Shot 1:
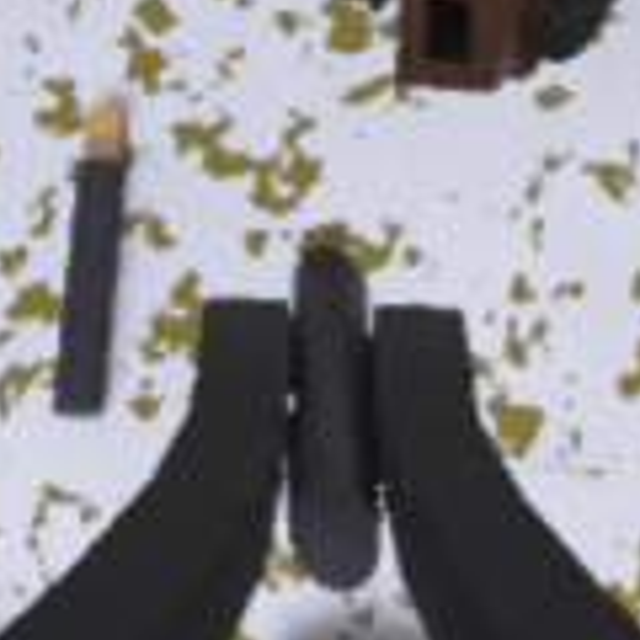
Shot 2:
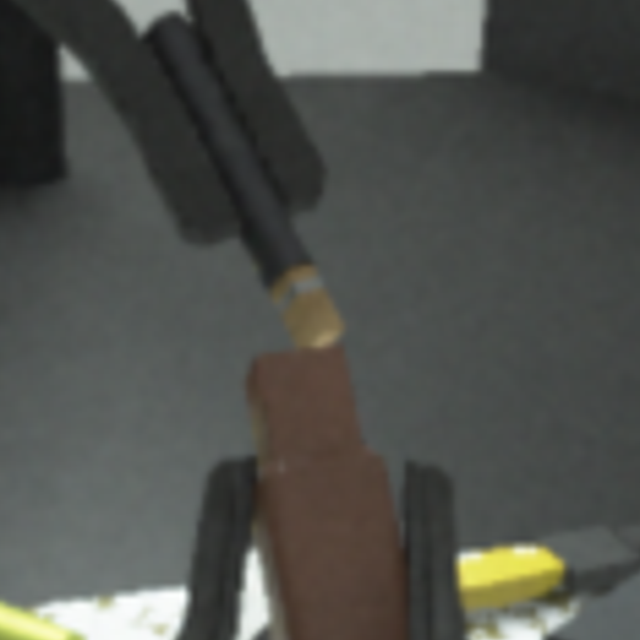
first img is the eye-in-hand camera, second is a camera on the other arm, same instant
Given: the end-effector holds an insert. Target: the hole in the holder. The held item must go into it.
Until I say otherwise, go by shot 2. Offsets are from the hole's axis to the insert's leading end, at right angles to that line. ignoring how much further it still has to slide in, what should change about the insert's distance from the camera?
make it closer
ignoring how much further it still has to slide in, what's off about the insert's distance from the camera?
it's too far
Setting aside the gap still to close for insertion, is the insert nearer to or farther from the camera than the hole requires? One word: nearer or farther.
farther
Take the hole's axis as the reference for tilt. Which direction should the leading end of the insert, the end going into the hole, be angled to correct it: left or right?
left
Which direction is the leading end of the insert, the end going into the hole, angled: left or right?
right
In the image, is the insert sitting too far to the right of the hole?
Yes
